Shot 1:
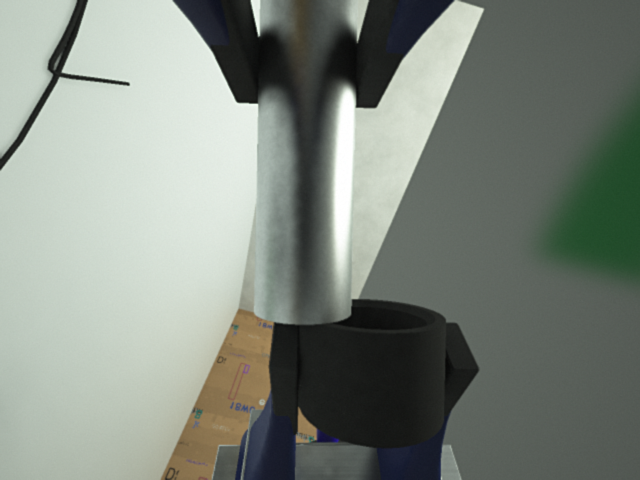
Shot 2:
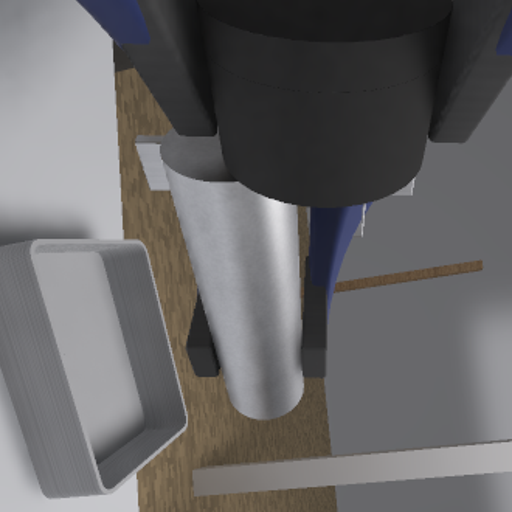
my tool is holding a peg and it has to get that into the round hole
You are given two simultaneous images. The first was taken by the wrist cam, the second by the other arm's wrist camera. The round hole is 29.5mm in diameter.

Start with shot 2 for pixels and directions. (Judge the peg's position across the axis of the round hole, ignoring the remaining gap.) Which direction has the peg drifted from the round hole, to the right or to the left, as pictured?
It has drifted to the left.
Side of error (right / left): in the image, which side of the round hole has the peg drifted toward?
Left
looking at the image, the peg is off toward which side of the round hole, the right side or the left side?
the left side
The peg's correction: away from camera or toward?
Toward the camera.
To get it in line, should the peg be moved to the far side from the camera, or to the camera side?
To the camera side, 2.8 mm.
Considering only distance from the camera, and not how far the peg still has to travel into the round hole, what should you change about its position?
Move it closer to the camera
